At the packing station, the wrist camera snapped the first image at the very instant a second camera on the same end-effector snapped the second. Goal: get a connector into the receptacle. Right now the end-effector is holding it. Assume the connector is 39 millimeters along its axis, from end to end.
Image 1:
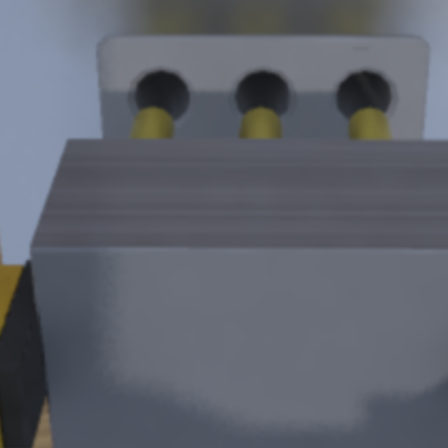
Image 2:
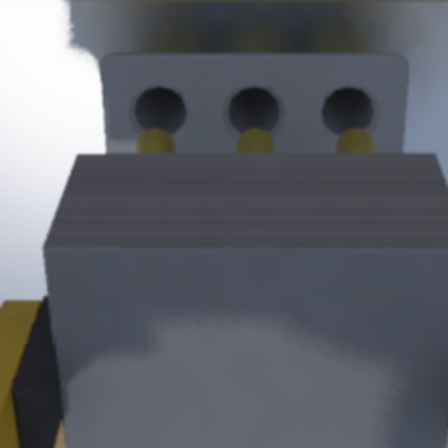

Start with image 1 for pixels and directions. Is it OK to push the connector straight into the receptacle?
Yes. It's lined up and straight, so slide it straight in.
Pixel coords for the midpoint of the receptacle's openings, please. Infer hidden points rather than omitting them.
(262, 145)
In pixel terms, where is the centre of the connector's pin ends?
(260, 176)
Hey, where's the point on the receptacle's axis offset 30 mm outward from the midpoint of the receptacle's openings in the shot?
(263, 270)
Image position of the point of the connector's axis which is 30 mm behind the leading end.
(259, 318)
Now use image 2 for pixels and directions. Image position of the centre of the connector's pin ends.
(255, 192)
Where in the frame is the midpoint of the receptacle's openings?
(254, 157)
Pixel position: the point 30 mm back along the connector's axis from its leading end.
(256, 318)
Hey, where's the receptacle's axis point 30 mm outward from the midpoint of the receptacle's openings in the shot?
(253, 266)
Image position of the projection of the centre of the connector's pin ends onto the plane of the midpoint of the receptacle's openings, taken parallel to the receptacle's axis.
(255, 162)
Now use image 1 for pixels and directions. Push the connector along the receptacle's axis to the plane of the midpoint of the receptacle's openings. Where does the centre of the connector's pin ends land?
(260, 141)
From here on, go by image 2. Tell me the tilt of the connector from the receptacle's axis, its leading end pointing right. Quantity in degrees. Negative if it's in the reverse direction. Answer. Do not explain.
0
